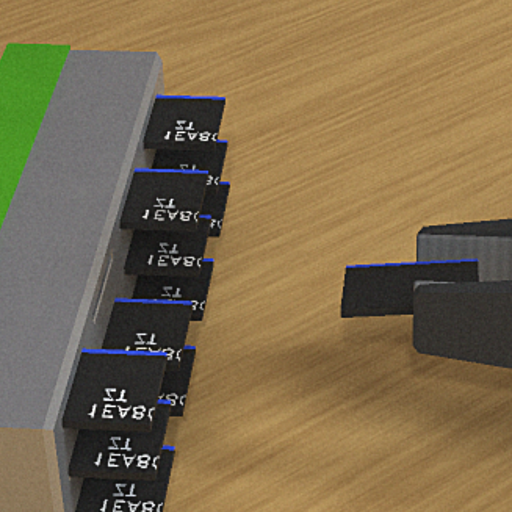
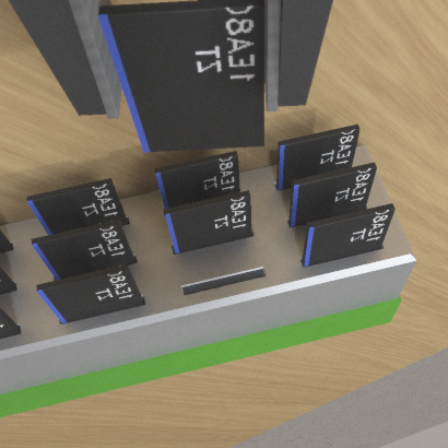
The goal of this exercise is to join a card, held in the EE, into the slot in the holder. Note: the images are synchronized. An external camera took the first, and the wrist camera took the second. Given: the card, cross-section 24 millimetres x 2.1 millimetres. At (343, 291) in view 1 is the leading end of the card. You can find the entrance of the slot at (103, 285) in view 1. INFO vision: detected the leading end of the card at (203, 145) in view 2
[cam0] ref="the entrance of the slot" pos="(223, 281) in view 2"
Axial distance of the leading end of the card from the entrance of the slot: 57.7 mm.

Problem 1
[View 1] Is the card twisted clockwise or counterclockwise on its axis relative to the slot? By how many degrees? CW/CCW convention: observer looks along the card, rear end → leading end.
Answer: 12 degrees clockwise

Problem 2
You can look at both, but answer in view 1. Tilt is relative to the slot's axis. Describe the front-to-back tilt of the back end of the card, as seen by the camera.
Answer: Leaning toward the camera

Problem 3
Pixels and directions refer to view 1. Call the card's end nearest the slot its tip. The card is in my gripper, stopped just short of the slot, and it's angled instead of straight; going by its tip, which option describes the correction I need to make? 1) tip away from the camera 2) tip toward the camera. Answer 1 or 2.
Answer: 2
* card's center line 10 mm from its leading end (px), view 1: (385, 288)
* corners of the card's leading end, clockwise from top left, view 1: (345, 265), (346, 273), (340, 318), (340, 309)
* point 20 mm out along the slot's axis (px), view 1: (185, 288)
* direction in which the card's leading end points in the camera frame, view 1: [-0.99, 0.06, 0.11]
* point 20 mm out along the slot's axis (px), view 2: (218, 244)
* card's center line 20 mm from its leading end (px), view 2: (191, 69)
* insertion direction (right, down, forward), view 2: [0.04, 0.40, 0.91]
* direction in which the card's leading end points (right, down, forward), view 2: [0.04, 0.32, 0.95]
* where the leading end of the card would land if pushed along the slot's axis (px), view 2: (222, 283)
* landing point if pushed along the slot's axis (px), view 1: (103, 282)

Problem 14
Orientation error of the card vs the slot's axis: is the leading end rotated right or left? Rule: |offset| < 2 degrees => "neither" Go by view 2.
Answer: neither

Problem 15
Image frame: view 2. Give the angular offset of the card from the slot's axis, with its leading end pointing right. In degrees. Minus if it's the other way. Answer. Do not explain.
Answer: 1
